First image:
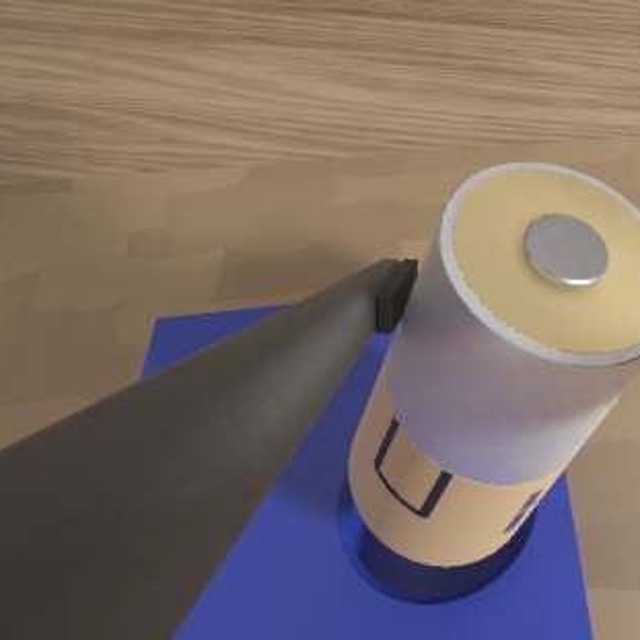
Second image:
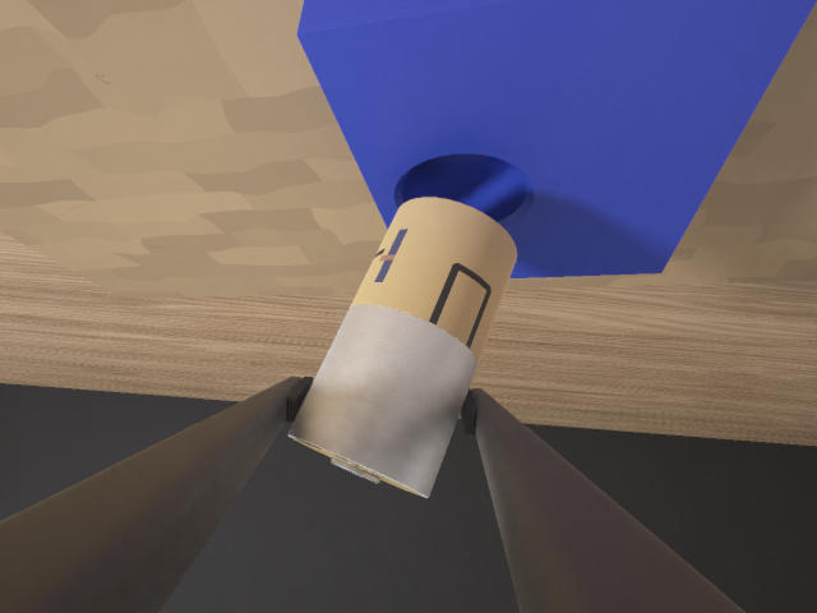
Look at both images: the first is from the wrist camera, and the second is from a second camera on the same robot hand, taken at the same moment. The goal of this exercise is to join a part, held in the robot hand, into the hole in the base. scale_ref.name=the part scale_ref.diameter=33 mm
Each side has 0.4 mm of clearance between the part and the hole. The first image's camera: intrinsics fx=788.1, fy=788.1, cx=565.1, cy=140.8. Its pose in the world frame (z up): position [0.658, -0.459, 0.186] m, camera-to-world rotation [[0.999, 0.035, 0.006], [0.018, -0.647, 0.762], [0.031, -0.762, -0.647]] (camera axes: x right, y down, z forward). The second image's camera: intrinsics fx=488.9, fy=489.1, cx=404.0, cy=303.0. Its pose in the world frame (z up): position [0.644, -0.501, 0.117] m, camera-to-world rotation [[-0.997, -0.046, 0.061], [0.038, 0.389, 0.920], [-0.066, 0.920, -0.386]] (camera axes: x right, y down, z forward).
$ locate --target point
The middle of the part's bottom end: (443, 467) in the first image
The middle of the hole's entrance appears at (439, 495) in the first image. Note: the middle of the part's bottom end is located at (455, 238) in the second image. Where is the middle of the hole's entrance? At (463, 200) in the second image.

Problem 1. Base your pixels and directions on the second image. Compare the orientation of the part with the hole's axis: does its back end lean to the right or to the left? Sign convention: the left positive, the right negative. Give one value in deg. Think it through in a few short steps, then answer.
Tip at (455, 238)
50 mm back along its center line: (377, 419)
If it were straight, that would be at (449, 436)
The difference has a component of 72.6 px to the left
At about 4.51 px/mm, that's 72.6 / 4.51 = 16.1 mm
Its back end leans asin(16.1 / 50) = 19° that way, so its tip points to the right
Final answer: 19
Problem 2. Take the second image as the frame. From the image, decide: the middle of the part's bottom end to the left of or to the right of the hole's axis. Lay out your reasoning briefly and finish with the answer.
Tip at (455, 238), hole at (463, 200)
Gap along the axis ≈ 12.3 mm
Pushed straight in, it lands at (456, 198)
Its miss has a component of 6.6 px to the left
Scale that way ≈ 3.74 px/mm
Offset = 6.6 / 3.74 = 1.8 mm
Final answer: left
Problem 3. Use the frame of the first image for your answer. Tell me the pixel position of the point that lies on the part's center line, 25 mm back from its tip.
(484, 394)
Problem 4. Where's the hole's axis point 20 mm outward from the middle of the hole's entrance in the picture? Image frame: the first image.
(430, 440)
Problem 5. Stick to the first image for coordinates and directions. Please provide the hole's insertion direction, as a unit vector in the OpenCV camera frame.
[-0.03, 0.76, 0.65]
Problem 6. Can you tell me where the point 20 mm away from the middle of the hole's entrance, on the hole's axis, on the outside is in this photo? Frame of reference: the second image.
(461, 266)
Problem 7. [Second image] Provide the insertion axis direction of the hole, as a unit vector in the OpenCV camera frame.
[0.07, -0.92, 0.39]
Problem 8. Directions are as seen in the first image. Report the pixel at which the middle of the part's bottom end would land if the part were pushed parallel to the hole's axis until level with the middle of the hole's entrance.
(448, 499)
